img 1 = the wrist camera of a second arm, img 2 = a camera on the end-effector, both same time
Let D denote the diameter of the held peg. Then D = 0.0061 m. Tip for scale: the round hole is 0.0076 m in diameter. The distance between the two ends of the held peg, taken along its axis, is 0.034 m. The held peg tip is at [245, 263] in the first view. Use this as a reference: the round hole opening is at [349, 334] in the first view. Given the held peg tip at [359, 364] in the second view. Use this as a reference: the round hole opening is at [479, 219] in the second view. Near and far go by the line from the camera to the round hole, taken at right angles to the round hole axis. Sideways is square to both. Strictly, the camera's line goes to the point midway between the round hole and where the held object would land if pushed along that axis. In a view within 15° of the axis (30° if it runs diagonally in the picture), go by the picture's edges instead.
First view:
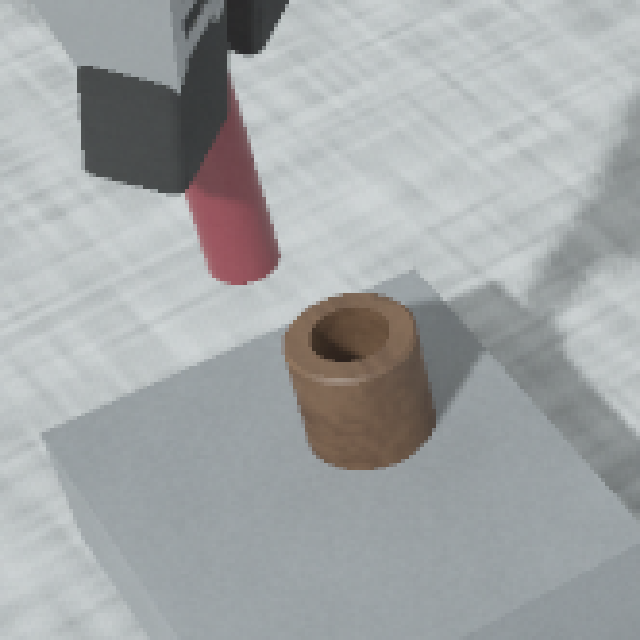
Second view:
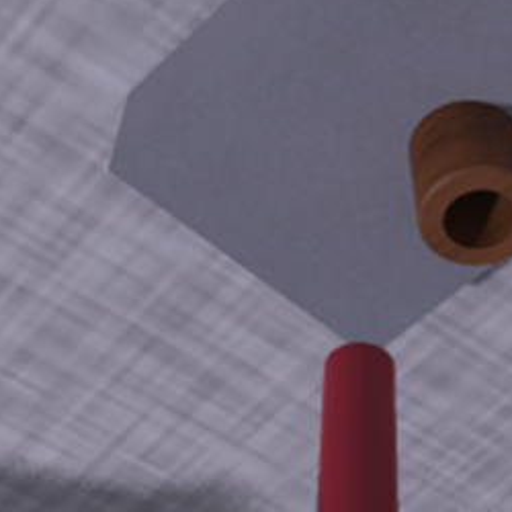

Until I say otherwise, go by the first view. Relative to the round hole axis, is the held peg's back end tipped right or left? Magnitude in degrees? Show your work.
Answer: Tip at [245, 263]
10 mm back along its center line: [219, 178]
If it were straight, that would be at [220, 174]
The difference has a component of 1.4 px left
At about 12.68 px/mm, that's 1.4 / 12.68 = 0.1 mm
Its back end leans asin(0.1 / 10) = 1° that way, so its tip points right
Answer: 1° left
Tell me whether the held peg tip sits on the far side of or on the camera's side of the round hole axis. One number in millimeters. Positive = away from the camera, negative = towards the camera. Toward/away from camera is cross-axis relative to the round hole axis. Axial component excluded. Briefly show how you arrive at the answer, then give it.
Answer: The first view: tip at [245, 263], round hole at [349, 334]
The second view: tip at [359, 364], round hole at [479, 219]
Let g be the gap along the axis, d the offset away from the first view's camera, and s the offset to the right in the first view
s ≈ -7.3 mm
In the first view it looks 7.9 mm out along the axis: 0.73 g + 0.68 d + 0.02 s = 7.9
In the second view it looks -12.4 mm across the axis (right is positive): 0.96 d + 0.28 s = -12.4
Solving: g = 21.1 mm, d = -10.8 mm
Answer: -10.8
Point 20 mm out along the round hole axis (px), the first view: [312, 177]
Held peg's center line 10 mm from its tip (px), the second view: [358, 461]
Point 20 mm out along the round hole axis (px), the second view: [508, 364]
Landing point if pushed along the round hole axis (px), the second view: [352, 211]
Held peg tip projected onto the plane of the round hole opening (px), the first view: [291, 429]
